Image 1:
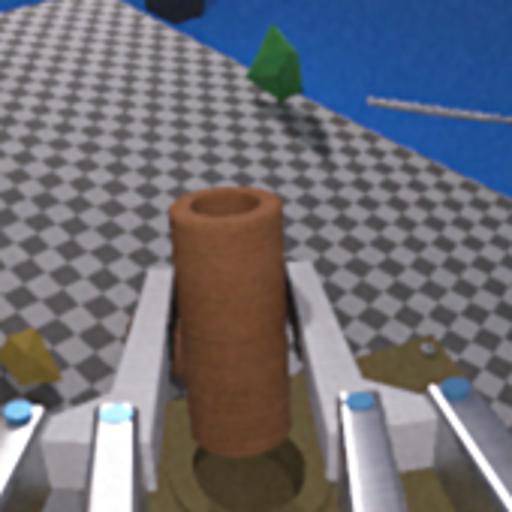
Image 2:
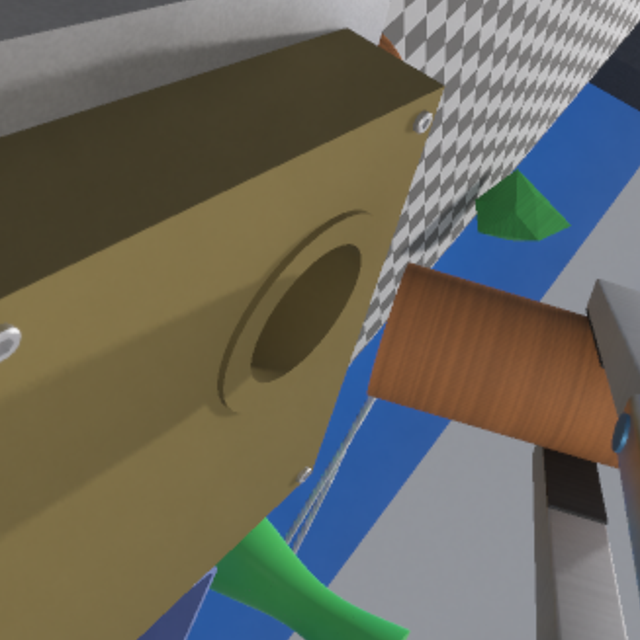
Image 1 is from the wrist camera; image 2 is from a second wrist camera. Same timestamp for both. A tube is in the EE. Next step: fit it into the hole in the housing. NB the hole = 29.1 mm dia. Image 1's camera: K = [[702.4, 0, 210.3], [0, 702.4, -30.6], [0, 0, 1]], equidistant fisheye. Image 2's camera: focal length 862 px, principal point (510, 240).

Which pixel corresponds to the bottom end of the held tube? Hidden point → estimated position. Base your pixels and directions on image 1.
(240, 425)
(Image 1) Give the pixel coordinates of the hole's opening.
(249, 466)
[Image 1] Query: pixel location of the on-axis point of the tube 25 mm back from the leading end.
(234, 343)
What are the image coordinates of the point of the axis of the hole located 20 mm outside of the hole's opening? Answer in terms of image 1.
(263, 426)
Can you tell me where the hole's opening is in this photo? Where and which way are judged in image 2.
(309, 313)
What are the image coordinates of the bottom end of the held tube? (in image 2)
(388, 328)
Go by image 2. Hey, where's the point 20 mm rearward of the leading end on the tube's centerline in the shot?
(496, 360)
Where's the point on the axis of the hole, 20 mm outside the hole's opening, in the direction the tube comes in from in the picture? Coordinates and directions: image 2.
(399, 376)
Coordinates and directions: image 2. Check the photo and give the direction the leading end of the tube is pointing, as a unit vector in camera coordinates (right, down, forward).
[-0.95, -0.29, -0.05]
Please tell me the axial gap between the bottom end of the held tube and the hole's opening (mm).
13
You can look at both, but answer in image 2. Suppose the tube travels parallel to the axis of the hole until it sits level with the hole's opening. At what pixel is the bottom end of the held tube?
(332, 290)
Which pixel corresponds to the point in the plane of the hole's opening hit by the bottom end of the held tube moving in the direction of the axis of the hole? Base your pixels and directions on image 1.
(233, 450)
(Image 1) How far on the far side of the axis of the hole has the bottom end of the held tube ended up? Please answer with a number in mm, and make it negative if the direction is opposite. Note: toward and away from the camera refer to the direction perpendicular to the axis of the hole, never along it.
+4
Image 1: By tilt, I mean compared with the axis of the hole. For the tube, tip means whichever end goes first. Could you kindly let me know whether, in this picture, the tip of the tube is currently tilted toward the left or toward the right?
The tip is tilted toward the right.
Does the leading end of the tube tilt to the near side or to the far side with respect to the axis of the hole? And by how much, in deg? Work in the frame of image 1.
15° to the near side
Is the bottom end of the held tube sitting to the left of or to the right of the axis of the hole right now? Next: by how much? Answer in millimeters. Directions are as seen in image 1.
5 mm left
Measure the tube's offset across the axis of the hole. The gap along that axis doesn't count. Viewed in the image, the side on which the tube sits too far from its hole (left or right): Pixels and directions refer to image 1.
Left
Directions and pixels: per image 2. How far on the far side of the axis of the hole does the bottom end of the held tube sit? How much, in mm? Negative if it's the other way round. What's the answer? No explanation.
+3
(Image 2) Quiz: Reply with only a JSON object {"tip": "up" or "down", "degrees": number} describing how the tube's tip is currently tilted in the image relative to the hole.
{"tip": "down", "degrees": 18}
